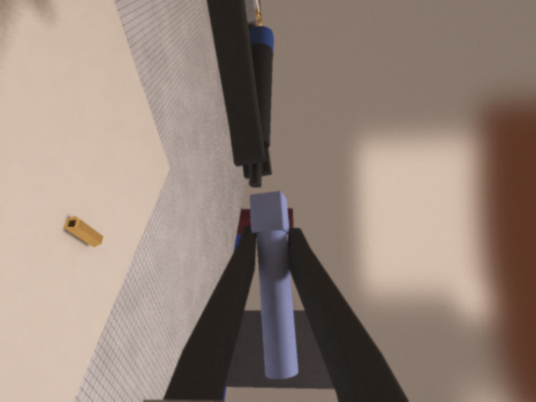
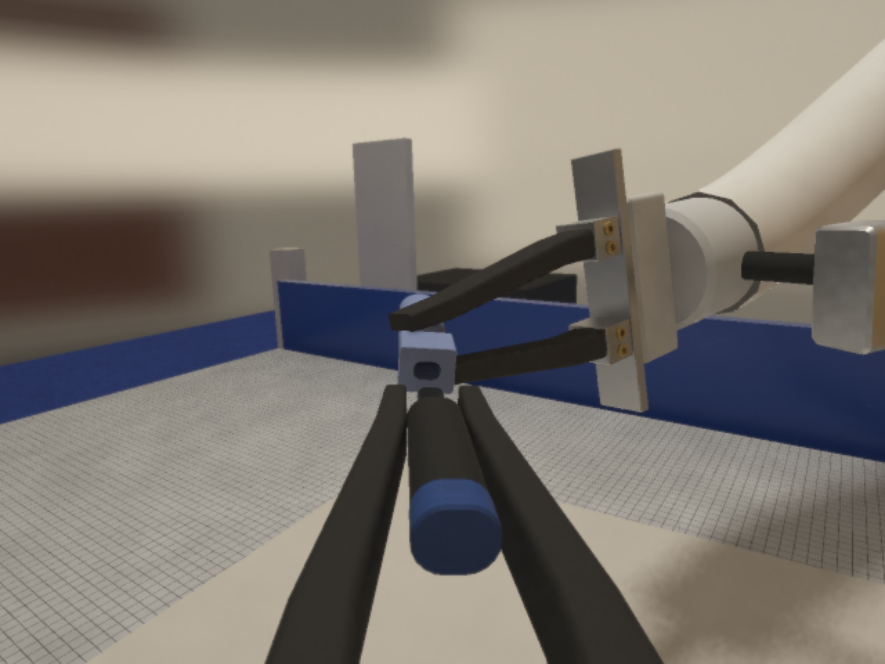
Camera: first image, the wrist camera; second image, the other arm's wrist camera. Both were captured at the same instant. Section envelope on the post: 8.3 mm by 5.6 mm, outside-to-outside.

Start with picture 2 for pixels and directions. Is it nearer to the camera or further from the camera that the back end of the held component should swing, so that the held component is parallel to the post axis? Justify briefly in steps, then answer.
Leading end at [427, 370]
30 mm back along its center line: [423, 342]
If it were straight, that would be at [423, 350]
The difference has a component of 8.3 px nearer to the camera
At about 2.67 px/mm, that's 8.3 / 2.67 = 3.1 mm
Its back end leans asin(3.1 / 30) = 6° that way, so its leading end points further from the camera
Answer: further
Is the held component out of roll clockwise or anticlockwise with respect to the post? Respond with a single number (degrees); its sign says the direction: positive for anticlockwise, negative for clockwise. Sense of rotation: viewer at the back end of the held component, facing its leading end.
3
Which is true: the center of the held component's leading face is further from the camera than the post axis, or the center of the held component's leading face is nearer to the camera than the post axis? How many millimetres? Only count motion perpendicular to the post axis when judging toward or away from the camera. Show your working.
Picture 2: leading end at [427, 370], post at [430, 396]
Picture 1: leading end at [268, 196], post at [255, 185]
Let g be the gap along the axis, d the offset away from picture 2's camera, and s the offset to the right in picture 2
s ≈ 0.4 mm
In picture 2 it looks 8.0 mm out along the axis: 0.29 g - 0.96 d = 8.0
In picture 1 it looks 5.2 mm out along the axis: 0.97 g - 0.25 s = 5.2
Solving: g = 5.5 mm, d = -6.7 mm
Answer: 6.7 mm nearer
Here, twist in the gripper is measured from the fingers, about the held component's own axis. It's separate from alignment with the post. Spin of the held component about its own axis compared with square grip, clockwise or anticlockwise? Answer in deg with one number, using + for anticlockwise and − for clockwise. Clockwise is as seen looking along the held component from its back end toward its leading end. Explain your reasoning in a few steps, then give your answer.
Across its leading end, its midline runs from [398, 369] to [455, 372]
Square in the fingers, that would run from [399, 375] to [454, 365]
So it's rolled about 14° anticlockwise
Answer: 14
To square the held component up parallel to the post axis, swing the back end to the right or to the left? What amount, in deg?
1° left
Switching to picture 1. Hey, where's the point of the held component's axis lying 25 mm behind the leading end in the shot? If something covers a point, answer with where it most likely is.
[272, 248]
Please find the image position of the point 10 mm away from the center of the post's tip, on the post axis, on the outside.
[254, 205]
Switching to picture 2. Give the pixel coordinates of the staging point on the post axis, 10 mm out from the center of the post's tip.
[428, 387]
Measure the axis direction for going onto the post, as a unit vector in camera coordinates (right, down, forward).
[0.07, 0.18, -0.98]
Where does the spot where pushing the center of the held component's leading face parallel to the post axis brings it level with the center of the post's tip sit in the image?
[427, 375]
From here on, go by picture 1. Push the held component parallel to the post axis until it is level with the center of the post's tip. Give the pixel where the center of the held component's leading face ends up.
[269, 185]
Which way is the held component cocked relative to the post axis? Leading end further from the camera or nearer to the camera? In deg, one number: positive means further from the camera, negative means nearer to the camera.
1
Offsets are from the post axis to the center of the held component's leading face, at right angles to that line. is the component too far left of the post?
no
